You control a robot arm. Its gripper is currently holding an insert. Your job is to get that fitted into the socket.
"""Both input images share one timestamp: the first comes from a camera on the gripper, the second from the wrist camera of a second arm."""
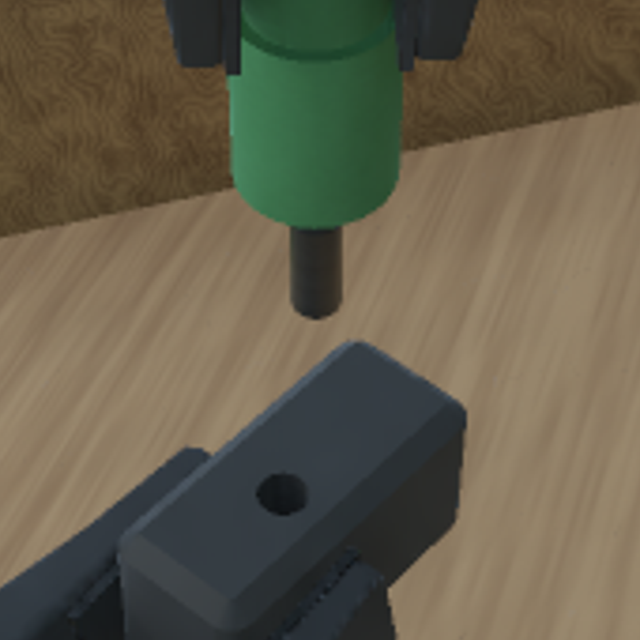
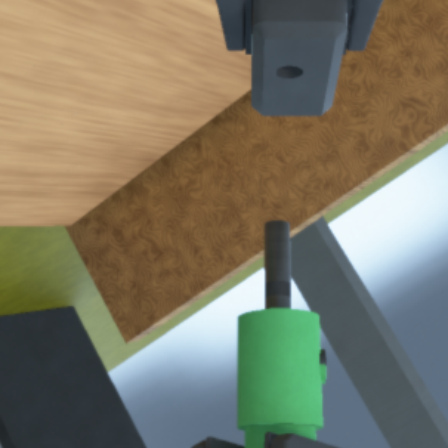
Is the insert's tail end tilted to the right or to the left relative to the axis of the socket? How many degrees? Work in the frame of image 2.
0°
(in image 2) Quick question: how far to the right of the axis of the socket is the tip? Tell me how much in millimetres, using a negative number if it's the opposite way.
-2.3
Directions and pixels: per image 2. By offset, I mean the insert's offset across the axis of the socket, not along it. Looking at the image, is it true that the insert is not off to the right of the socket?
Yes
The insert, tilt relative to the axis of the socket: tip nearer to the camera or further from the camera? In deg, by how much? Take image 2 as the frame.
1° further
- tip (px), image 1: (316, 300)
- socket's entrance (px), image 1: (283, 494)
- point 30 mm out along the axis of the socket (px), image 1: (284, 263)
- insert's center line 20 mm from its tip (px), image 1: (315, 120)
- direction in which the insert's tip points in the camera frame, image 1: [0.03, 0.62, 0.78]
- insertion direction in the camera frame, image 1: [0.01, 0.63, 0.77]
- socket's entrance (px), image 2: (289, 72)
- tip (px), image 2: (276, 224)
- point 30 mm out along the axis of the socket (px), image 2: (291, 245)
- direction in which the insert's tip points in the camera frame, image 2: [-0.01, -0.94, 0.35]
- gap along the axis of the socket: 26.1 mm
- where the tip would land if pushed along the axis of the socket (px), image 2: (275, 75)
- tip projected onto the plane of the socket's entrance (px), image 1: (312, 498)
